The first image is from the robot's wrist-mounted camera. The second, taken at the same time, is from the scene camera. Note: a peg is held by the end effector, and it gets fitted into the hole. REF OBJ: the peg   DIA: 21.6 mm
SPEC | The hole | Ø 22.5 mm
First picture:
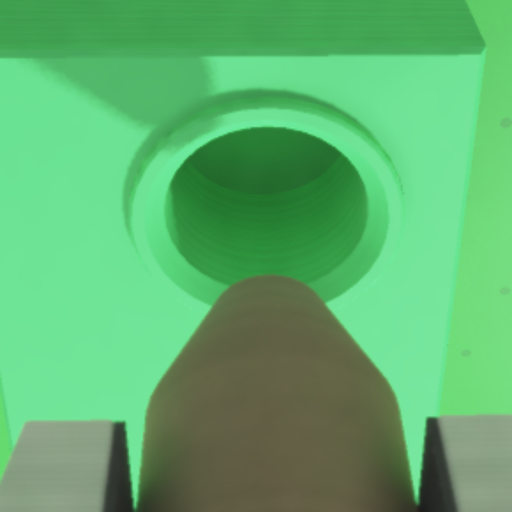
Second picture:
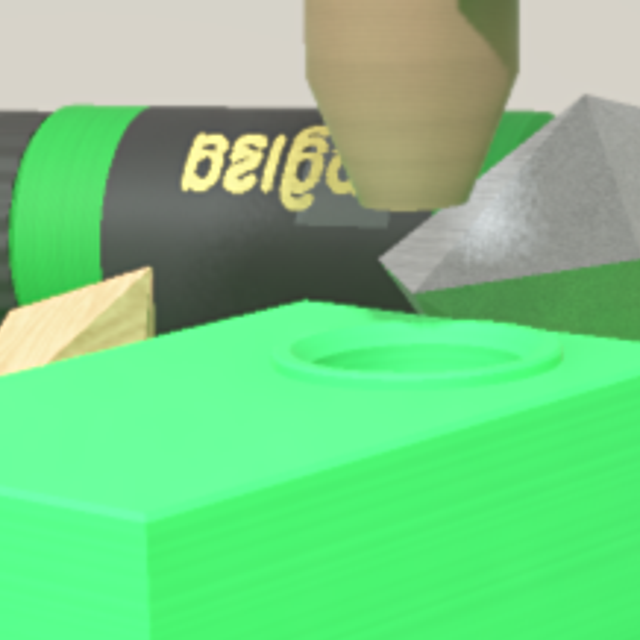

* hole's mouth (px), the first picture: [266, 224]
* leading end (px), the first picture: [268, 319]
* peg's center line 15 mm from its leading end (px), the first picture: [273, 445]
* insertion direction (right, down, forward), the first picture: [0.00, -0.50, 0.87]
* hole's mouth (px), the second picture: [416, 346]
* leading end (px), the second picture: [414, 202]
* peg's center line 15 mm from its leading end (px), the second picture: [412, 53]
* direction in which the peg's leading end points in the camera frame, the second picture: [0.05, 0.95, 0.31]
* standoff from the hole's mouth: 15 mm
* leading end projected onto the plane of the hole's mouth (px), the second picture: [416, 345]
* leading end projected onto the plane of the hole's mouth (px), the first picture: [265, 223]
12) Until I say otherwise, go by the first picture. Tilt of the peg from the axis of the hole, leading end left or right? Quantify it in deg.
0 deg
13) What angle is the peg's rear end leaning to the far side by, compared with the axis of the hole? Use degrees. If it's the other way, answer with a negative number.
0
